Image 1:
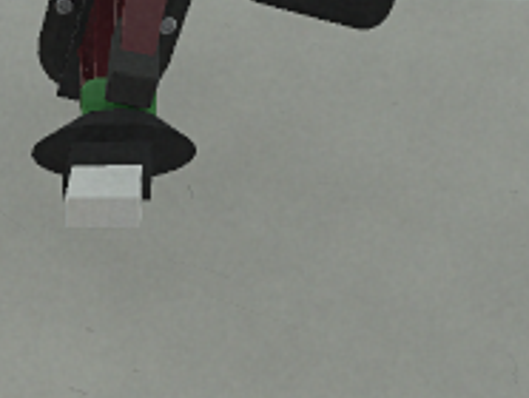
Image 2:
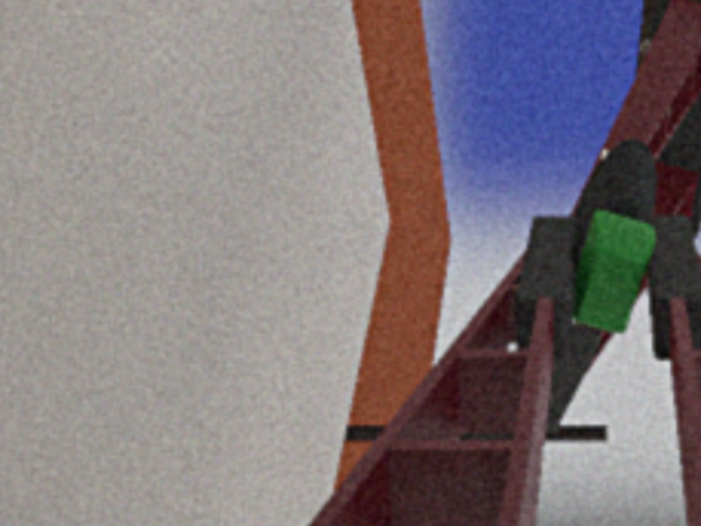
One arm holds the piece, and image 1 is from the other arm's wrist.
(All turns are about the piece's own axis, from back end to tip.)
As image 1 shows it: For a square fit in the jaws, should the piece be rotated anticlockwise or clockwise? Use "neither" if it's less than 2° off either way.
clockwise
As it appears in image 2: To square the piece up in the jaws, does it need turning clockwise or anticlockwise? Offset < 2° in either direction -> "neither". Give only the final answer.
anticlockwise
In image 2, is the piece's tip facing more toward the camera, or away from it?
away
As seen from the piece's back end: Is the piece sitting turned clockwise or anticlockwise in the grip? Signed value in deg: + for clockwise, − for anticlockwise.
17
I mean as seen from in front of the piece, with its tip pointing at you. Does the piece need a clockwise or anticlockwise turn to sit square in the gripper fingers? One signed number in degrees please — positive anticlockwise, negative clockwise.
-17
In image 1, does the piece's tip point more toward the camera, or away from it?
toward
